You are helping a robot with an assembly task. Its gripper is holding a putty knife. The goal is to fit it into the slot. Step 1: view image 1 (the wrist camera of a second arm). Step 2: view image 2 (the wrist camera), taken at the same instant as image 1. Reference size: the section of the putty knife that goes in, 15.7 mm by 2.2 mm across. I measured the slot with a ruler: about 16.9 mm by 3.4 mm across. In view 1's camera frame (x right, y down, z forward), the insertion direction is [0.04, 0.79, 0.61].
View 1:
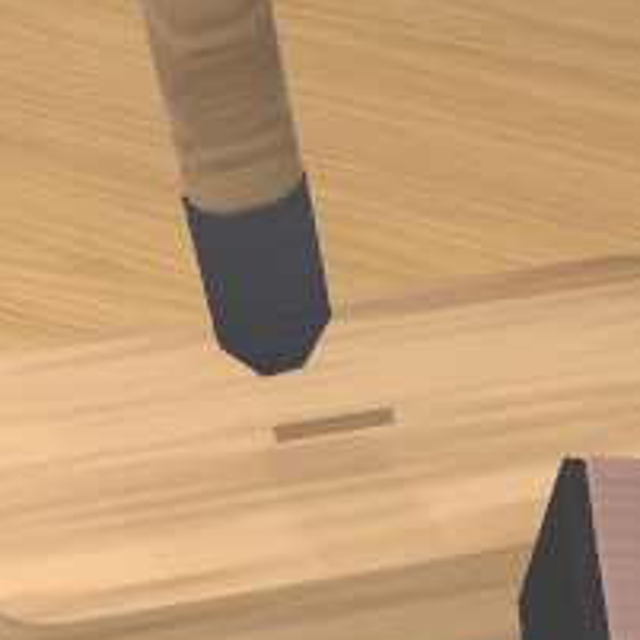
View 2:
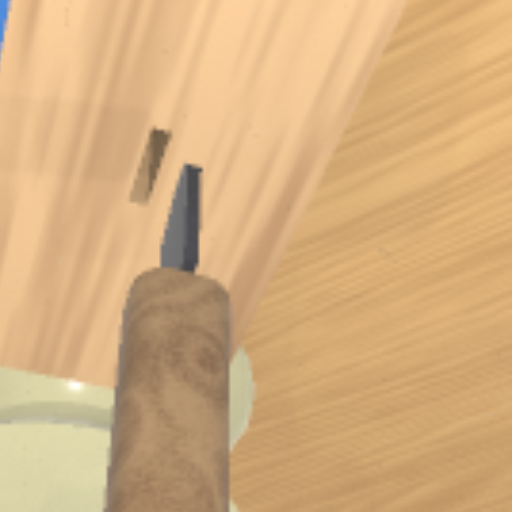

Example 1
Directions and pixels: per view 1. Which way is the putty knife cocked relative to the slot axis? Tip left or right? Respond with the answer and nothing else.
right
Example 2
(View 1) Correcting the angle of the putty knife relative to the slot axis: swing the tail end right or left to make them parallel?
right
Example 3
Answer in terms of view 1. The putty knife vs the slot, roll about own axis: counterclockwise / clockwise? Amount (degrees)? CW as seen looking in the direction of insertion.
0°
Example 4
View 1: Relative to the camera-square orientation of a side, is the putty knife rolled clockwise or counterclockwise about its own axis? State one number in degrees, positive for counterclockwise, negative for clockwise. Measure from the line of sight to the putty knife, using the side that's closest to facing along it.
+5
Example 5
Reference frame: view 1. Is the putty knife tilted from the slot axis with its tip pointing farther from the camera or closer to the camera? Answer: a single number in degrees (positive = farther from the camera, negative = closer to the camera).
+4
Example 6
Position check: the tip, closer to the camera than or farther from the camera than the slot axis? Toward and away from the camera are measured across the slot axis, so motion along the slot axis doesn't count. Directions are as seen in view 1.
farther
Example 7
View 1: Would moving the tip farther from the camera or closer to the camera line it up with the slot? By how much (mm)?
closer, 3 mm
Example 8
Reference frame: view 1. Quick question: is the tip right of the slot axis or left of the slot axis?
left
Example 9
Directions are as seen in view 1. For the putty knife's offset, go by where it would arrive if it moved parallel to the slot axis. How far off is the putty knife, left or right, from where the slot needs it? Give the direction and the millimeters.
7 mm left
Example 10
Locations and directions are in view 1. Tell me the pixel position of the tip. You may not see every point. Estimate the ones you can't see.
[283, 370]
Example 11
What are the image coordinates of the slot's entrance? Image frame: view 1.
[334, 425]
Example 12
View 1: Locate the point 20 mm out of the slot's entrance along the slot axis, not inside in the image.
[335, 308]
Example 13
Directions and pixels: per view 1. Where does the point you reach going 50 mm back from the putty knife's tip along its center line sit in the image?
[217, 61]
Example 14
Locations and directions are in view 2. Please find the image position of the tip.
[182, 178]
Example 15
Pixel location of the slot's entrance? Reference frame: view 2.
[149, 167]
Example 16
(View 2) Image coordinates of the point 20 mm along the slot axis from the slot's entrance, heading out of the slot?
[141, 254]
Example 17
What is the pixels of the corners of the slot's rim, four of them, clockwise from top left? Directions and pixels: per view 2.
[151, 127], [171, 132], [146, 205], [127, 201]
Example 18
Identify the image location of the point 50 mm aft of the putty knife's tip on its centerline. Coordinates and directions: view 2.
[171, 386]
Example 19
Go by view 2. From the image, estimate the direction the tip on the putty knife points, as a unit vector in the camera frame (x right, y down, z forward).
[0.04, -0.74, 0.67]
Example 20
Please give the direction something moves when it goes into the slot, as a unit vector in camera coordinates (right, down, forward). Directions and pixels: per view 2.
[0.05, -0.84, 0.54]
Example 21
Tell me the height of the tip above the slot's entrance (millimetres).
7 mm
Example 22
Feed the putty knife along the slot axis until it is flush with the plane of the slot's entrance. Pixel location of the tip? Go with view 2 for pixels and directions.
[184, 147]
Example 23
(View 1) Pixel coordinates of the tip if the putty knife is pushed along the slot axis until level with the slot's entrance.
[283, 411]
